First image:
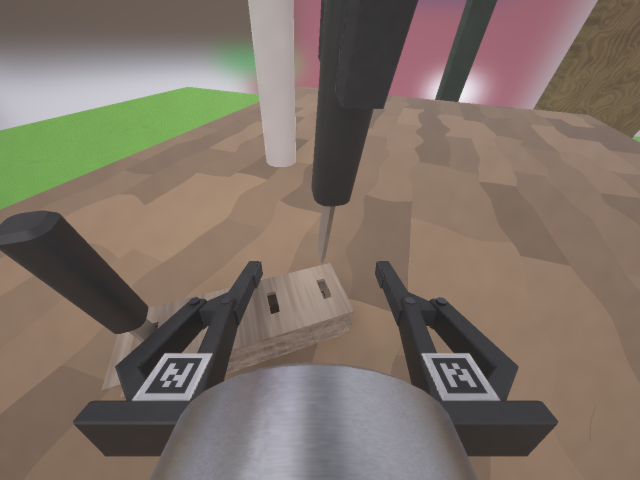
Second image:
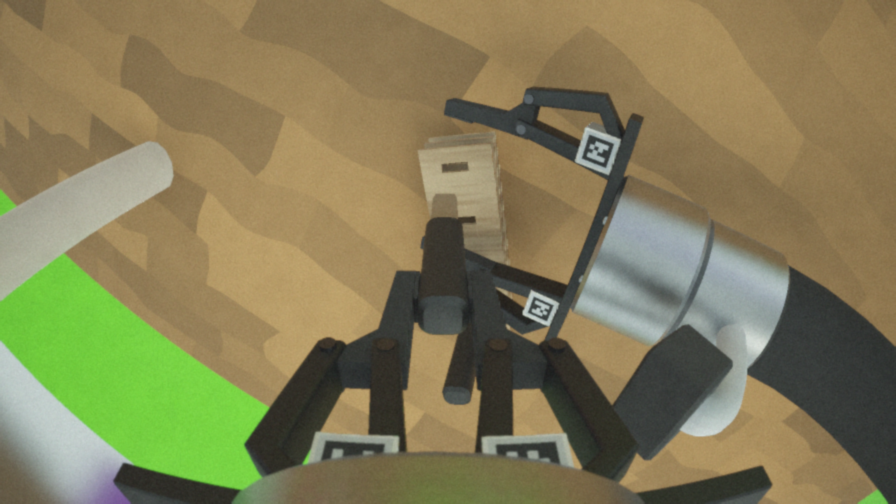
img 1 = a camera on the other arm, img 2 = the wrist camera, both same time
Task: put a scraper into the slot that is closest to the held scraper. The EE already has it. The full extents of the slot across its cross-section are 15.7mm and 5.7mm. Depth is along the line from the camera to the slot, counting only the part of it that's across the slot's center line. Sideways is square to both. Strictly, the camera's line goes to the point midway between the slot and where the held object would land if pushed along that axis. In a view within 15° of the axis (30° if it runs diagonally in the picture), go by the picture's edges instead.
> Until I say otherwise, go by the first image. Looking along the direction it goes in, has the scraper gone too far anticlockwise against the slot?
No

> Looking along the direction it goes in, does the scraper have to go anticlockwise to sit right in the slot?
Yes

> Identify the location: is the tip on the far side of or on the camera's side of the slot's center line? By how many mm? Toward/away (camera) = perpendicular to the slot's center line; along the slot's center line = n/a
camera's side, 1.5 mm

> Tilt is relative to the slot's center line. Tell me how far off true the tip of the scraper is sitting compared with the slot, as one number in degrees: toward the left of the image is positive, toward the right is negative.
4°

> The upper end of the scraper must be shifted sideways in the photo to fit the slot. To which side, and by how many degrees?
Left, 4°

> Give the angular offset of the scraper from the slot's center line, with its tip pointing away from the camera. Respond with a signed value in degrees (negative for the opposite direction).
10

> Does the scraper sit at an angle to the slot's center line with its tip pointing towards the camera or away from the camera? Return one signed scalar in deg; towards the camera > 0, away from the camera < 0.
-10

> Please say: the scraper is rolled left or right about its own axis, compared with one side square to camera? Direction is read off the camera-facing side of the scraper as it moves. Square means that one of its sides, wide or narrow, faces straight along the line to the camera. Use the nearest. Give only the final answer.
right
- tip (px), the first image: (320, 256)
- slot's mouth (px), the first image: (323, 288)
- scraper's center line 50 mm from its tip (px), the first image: (332, 183)
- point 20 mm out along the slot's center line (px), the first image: (325, 268)
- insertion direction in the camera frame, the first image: [-0.03, 0.71, 0.71]
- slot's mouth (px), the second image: (454, 167)
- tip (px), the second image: (445, 194)
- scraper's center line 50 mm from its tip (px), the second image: (444, 238)
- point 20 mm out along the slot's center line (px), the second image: (448, 179)
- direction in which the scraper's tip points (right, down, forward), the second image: [0.00, -0.47, 0.88]
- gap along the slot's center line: 32.2 mm
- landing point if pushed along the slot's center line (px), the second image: (456, 173)
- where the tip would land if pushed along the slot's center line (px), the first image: (319, 289)
